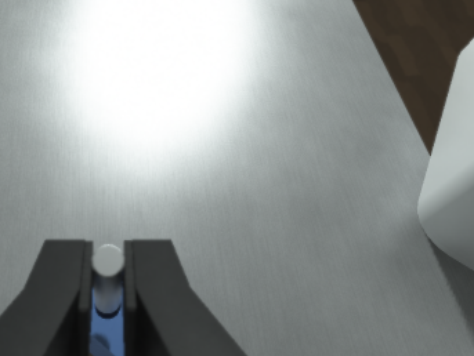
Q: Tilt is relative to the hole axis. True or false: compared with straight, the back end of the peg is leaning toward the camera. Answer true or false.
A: true
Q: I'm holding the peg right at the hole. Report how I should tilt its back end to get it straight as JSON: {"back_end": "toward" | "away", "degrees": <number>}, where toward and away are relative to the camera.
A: {"back_end": "away", "degrees": 6}
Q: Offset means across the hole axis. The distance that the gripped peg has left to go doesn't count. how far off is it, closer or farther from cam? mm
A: closer, 0.9 mm
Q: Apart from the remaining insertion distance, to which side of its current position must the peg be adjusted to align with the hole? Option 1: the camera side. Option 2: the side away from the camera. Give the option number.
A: 2
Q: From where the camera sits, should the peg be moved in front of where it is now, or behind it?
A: behind
